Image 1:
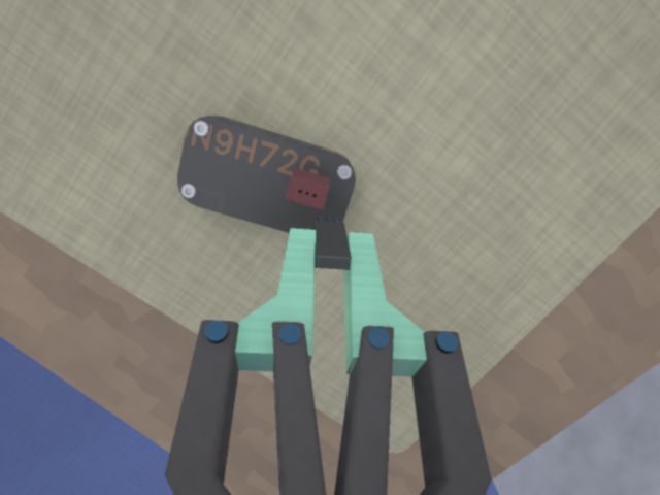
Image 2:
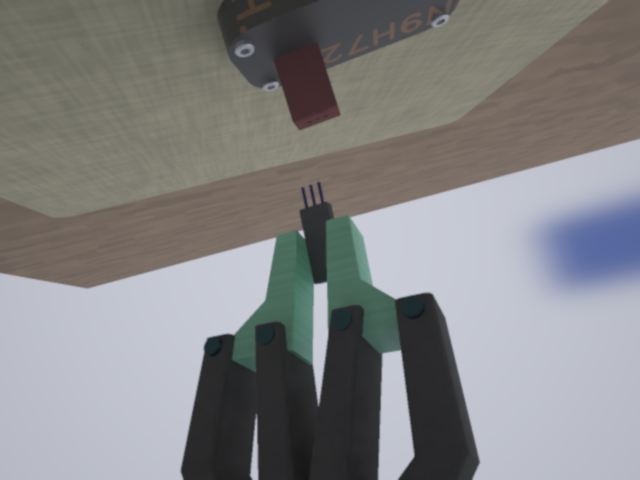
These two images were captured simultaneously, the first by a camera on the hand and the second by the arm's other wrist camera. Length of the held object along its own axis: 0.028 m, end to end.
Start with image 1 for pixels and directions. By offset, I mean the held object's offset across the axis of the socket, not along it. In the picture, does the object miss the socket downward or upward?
It misses downward in the picture.
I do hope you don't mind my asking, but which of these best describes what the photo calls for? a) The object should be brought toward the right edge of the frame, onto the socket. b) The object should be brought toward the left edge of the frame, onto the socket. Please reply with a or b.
b
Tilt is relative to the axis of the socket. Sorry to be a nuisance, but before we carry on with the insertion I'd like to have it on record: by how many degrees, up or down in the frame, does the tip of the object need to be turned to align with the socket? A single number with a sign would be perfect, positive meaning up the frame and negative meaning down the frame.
-8°
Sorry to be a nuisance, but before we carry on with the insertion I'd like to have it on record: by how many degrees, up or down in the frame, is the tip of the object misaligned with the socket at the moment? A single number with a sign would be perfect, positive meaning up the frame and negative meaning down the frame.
+8°
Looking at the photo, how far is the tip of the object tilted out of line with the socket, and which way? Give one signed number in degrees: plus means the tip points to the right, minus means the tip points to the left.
-2°
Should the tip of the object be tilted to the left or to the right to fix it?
The tip should be tilted to the right.
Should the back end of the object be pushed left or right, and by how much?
Left, 2°
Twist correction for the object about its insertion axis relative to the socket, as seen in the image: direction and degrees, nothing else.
clockwise 12°
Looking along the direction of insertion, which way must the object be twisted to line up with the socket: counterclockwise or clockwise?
clockwise
